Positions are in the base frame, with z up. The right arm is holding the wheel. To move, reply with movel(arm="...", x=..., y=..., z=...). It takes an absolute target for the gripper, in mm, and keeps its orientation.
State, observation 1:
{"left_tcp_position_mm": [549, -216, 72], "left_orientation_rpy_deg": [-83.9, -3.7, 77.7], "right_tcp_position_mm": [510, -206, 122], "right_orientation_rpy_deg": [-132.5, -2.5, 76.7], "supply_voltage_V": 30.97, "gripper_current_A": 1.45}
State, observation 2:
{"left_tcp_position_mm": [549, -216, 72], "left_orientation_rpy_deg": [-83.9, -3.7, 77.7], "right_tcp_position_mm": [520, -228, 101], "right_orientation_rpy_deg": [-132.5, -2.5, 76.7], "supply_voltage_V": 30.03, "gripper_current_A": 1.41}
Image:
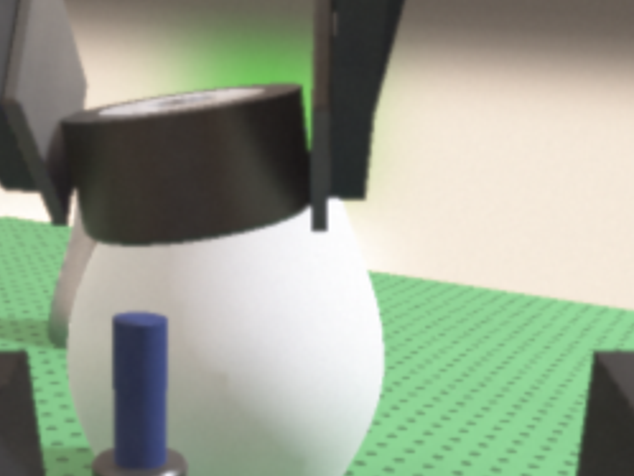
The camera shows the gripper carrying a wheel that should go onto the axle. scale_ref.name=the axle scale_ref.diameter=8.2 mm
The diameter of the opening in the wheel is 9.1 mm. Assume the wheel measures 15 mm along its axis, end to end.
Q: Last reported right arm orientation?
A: [-132.5, -2.5, 76.7]
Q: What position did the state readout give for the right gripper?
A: [520, -228, 101]
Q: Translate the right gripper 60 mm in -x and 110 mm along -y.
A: movel(arm="right", x=460, y=-338, z=101)
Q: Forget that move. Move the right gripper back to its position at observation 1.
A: movel(arm="right", x=510, y=-206, z=122)
